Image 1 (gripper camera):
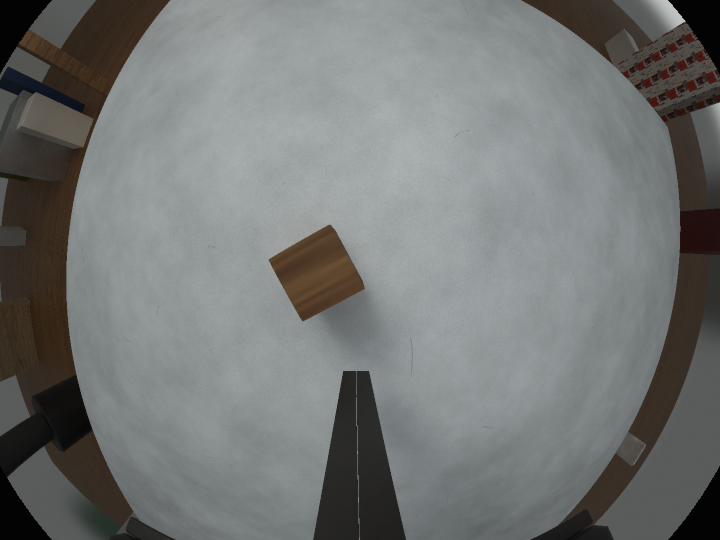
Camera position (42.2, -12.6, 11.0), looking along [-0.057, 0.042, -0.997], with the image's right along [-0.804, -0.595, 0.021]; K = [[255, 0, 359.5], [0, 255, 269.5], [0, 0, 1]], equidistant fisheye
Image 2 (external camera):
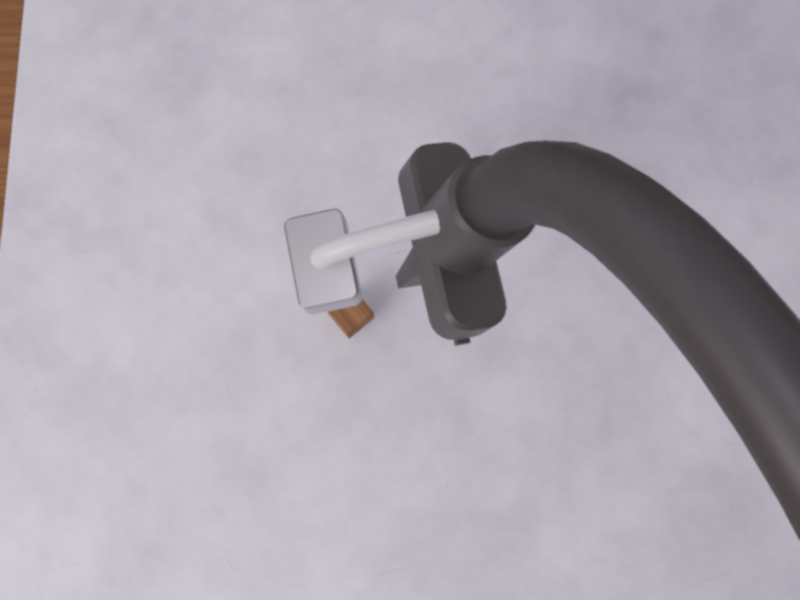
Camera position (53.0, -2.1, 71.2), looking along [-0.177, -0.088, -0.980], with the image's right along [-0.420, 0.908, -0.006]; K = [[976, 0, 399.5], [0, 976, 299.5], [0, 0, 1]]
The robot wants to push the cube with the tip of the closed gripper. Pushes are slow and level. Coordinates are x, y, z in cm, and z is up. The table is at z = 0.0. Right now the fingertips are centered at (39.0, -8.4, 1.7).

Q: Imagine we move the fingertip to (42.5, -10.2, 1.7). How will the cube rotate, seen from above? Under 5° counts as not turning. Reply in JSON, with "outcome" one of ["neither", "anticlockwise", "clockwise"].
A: {"outcome": "clockwise"}
